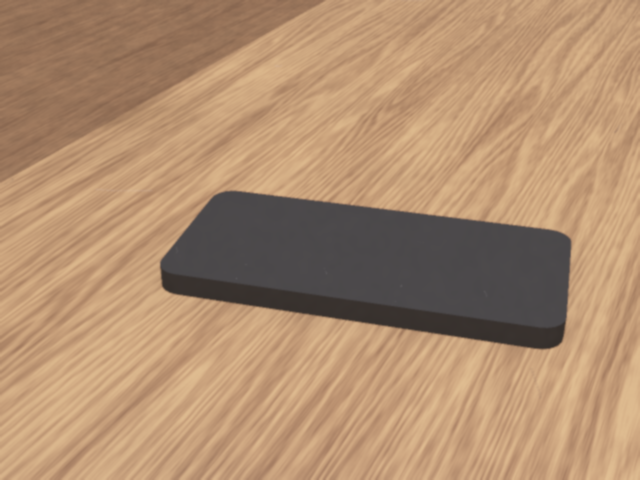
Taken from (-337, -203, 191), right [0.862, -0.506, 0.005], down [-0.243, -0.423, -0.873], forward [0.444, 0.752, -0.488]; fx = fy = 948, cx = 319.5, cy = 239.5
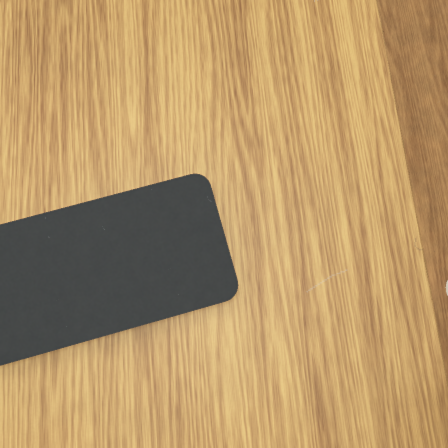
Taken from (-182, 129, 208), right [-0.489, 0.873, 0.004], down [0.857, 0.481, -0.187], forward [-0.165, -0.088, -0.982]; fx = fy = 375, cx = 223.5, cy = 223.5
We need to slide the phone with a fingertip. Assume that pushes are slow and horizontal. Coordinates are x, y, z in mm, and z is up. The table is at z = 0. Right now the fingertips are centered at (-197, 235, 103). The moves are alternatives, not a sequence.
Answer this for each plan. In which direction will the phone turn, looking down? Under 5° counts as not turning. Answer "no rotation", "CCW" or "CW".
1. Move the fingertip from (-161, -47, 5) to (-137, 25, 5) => CCW
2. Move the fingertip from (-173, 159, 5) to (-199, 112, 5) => CCW
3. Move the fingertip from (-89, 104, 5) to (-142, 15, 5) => CW
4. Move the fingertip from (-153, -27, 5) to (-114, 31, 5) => CCW
